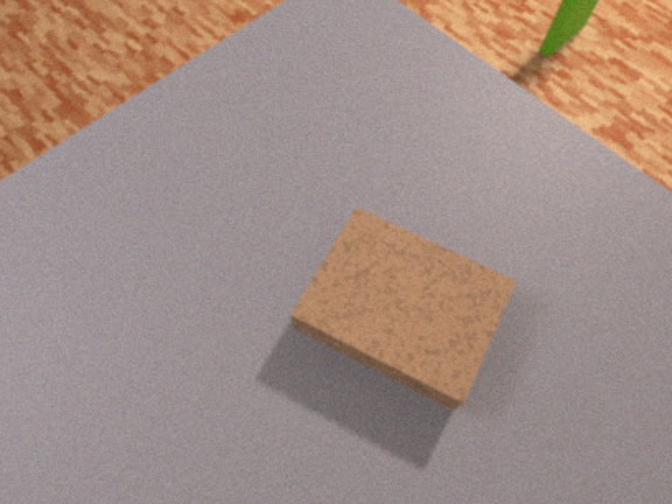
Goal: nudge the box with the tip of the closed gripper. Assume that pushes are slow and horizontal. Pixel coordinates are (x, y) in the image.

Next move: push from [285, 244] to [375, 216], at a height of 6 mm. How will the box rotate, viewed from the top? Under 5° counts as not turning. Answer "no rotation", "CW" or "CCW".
CW

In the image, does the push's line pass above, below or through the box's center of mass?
Above it

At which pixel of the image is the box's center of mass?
[403, 304]

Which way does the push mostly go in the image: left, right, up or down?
right
